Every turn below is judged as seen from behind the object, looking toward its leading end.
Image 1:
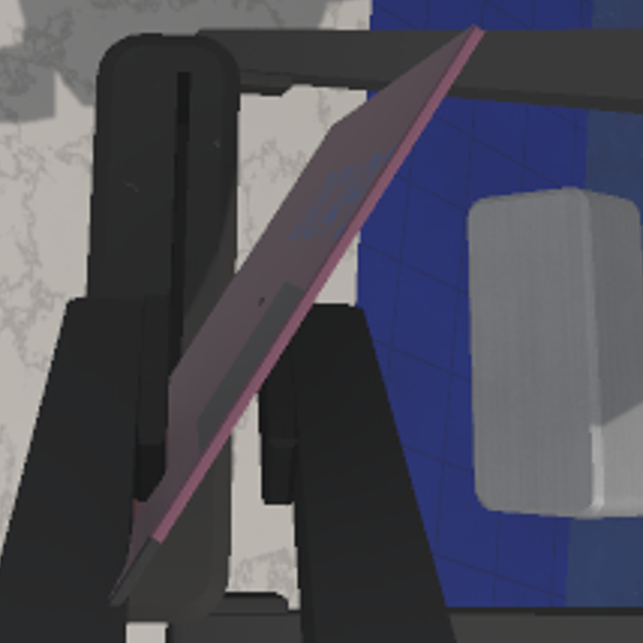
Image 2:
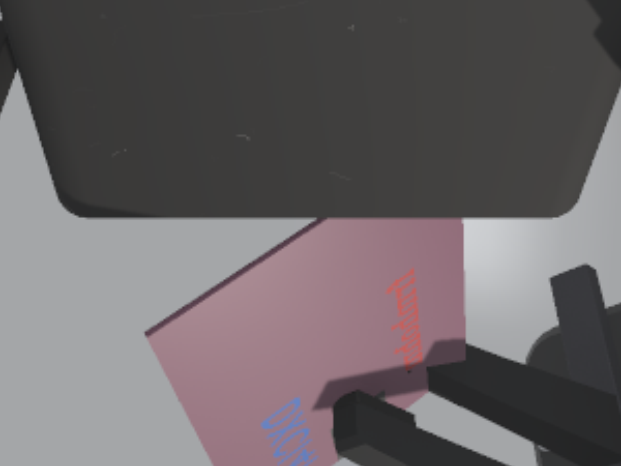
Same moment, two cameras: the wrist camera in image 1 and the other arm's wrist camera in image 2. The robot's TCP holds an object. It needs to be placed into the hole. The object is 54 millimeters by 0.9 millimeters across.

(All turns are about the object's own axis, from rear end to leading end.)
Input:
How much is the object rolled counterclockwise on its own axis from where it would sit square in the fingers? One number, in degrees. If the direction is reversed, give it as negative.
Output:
-32

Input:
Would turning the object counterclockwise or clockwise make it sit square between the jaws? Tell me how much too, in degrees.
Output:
counterclockwise, 32°
